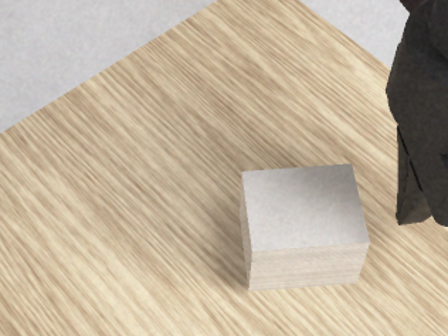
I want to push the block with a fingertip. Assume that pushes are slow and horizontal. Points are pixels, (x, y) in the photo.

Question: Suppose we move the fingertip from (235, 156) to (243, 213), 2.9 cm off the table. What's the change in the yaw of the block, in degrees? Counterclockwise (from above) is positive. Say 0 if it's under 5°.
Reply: 24
